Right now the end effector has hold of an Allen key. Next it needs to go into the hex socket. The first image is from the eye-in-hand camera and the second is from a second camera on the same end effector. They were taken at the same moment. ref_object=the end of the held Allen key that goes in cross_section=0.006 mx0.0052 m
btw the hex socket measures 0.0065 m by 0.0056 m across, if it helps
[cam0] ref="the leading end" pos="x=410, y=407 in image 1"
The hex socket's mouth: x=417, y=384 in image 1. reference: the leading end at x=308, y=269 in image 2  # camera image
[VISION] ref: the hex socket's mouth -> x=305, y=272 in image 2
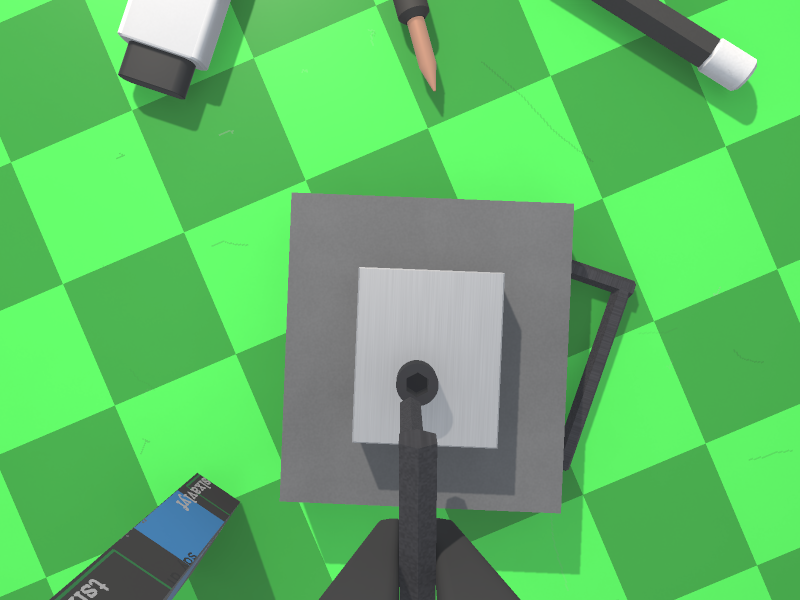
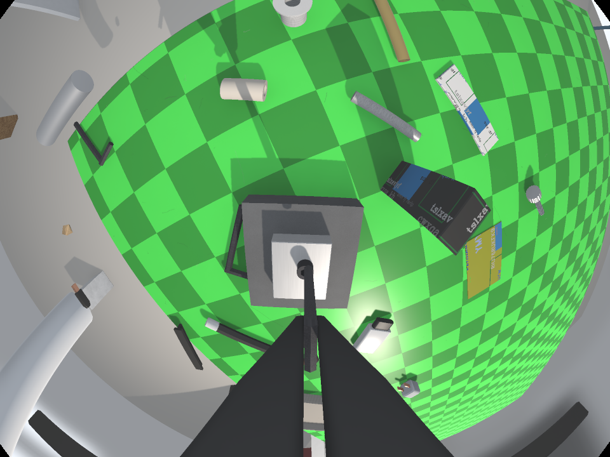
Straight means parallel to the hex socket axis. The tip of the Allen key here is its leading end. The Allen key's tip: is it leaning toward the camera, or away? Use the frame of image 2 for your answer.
away
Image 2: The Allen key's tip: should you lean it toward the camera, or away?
toward
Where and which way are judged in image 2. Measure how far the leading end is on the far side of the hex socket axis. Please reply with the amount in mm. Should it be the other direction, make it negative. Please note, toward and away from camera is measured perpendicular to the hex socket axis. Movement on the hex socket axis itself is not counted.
-5.1
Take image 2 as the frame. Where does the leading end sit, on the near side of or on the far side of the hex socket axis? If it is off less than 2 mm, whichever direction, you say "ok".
near side
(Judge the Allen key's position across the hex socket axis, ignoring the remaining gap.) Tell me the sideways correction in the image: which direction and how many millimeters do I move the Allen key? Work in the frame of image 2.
Left, 2.0 mm
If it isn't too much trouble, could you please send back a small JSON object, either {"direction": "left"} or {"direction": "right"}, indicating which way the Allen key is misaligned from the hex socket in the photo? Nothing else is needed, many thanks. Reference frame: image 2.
{"direction": "right"}
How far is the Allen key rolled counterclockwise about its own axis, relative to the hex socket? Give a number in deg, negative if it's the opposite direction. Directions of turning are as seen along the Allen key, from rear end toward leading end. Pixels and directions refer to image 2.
2
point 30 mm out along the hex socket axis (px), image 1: x=420, y=407
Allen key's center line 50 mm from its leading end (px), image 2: x=309, y=311
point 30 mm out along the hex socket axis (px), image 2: x=305, y=303
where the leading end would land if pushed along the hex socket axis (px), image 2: x=308, y=266
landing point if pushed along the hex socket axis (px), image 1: x=410, y=405
